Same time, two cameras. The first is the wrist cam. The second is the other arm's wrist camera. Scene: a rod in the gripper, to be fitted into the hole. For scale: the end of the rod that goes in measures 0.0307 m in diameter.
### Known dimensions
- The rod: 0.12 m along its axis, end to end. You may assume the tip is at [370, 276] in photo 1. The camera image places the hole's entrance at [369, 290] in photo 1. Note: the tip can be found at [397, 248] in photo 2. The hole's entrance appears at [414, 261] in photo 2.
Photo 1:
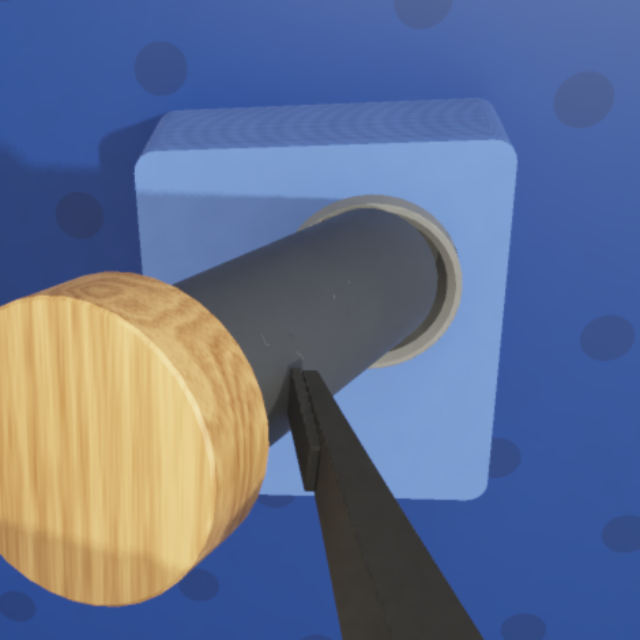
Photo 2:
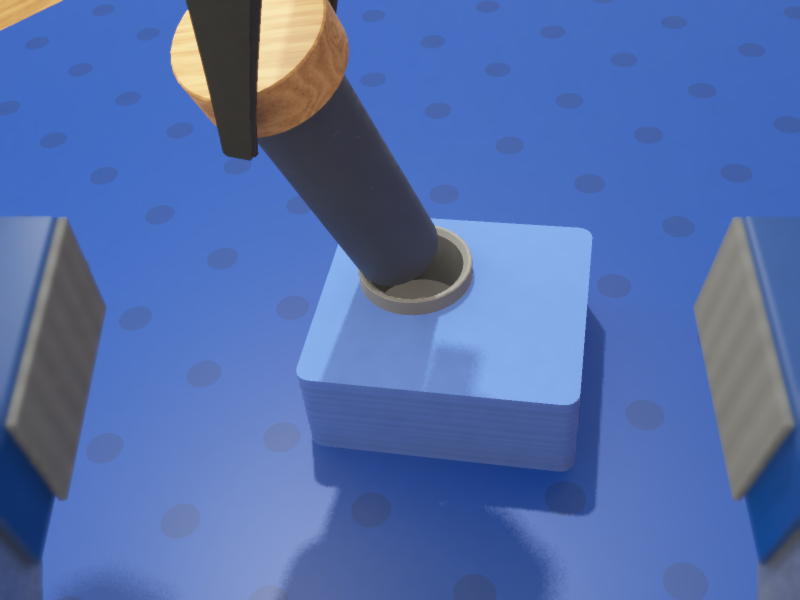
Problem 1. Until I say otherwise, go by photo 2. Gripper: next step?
Tilt the rod's back end 15 degrees to the right and 17 degrees further from the camera, pivoting on its tip. Shift the rod 5.4 mm to the right and 1.4 mm nearer to the camera. Then push it straight in.
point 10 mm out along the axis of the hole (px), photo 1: [370, 308]
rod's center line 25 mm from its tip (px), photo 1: [329, 300]
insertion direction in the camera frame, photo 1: [0.17, -0.48, 0.86]
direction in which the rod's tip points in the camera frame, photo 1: [0.51, -0.28, 0.81]
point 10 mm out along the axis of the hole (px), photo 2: [412, 240]
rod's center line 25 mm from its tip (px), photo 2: [374, 214]
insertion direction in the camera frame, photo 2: [0.08, 0.70, 0.71]
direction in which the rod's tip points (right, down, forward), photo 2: [0.31, 0.41, 0.86]
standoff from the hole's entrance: 5.3 mm
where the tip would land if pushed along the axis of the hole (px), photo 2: [399, 259]
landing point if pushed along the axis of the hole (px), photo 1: [369, 267]
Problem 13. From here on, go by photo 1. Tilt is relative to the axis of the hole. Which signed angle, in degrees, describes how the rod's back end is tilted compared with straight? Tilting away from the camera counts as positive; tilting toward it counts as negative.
-13°
